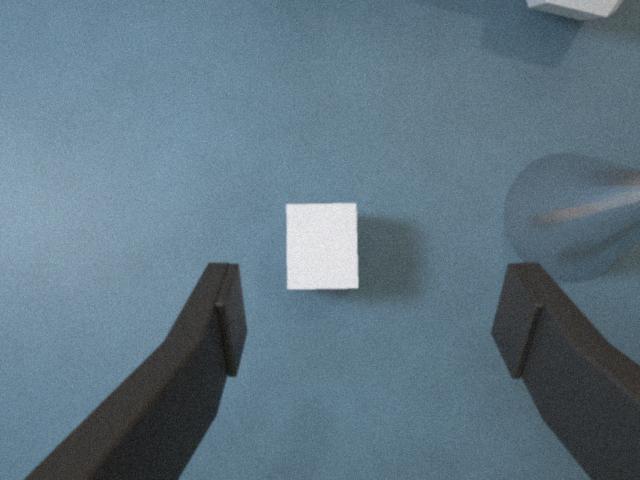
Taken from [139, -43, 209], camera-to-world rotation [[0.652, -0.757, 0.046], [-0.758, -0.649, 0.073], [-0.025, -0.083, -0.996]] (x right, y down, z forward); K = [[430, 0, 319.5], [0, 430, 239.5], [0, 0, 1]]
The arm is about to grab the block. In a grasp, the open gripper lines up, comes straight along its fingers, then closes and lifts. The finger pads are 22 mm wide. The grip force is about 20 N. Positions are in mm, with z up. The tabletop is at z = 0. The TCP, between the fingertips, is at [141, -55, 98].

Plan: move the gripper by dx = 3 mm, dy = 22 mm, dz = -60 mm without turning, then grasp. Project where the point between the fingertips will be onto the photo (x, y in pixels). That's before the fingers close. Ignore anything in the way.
[318, 247]

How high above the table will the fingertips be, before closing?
38 mm

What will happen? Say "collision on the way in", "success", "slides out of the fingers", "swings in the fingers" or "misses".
misses

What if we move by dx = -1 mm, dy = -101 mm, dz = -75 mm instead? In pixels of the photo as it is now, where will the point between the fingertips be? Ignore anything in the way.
[538, 451]

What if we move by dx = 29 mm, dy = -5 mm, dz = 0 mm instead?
[456, 225]
